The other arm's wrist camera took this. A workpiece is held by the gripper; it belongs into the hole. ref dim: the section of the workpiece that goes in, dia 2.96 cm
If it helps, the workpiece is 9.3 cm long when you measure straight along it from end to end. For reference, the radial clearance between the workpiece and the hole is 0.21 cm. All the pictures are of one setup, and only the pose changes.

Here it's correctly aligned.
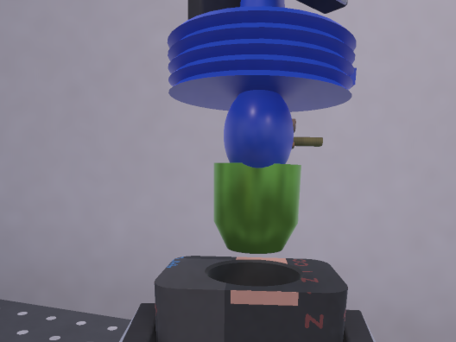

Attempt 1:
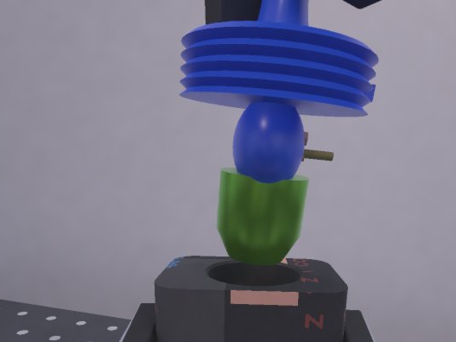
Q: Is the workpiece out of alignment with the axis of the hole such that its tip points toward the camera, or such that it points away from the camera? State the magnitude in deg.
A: away, 5 degrees

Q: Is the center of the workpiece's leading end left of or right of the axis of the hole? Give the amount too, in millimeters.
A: right, 0.2 mm

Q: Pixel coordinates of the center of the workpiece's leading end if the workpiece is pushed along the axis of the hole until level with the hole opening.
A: (254, 271)

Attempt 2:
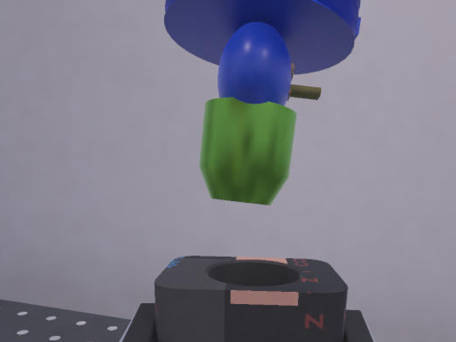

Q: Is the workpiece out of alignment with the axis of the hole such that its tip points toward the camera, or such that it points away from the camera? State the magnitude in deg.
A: toward, 4 degrees

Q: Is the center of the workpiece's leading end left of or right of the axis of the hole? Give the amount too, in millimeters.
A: left, 5.3 mm

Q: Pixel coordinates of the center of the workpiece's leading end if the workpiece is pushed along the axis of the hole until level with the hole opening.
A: (239, 274)

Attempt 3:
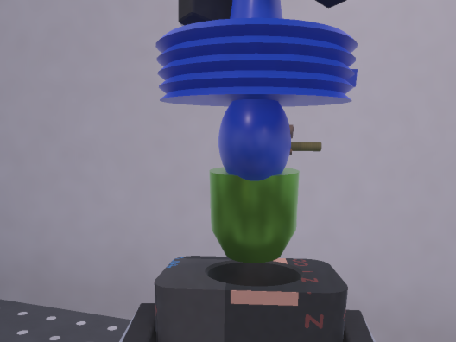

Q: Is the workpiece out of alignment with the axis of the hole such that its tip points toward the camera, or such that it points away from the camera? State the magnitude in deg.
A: away, 7 degrees

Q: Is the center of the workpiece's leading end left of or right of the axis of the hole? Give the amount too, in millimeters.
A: left, 0.5 mm

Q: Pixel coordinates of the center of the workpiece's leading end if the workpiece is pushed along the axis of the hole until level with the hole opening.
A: (252, 271)

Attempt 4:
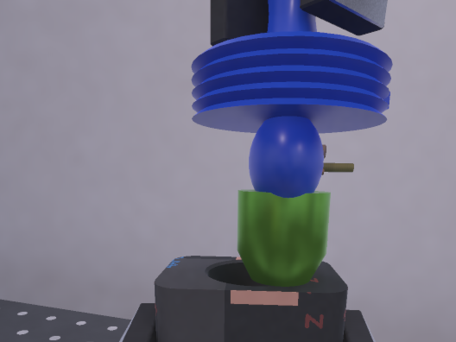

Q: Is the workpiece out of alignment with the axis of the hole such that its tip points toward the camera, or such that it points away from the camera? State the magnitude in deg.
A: toward, 1 degree

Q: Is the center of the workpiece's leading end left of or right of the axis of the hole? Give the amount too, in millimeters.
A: right, 9.2 mm

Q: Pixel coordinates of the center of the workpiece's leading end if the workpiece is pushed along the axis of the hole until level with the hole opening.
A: (280, 278)

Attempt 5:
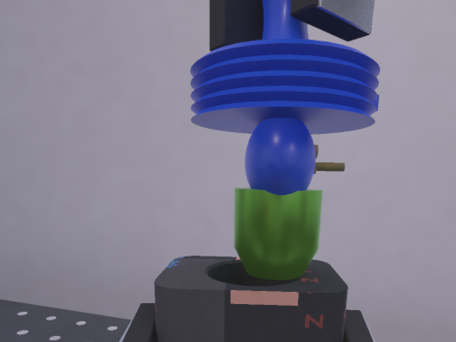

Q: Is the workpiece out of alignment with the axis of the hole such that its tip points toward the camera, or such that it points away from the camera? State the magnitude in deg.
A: toward, 1 degree

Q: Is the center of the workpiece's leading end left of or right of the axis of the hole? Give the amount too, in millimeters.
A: right, 7.4 mm

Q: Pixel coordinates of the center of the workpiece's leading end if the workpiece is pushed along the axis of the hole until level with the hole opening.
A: (274, 273)

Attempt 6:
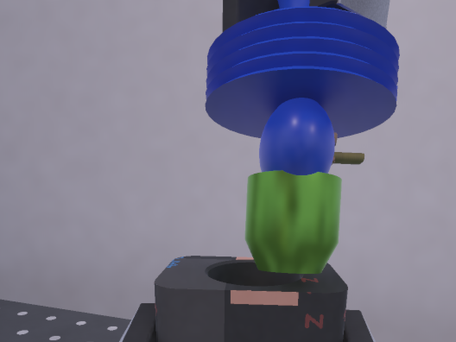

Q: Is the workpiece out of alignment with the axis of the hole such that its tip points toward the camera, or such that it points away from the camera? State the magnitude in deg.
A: toward, 12 degrees

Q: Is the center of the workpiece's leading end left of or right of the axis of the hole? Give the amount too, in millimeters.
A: right, 12.0 mm

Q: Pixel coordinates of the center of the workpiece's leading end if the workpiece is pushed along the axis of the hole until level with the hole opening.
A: (288, 284)
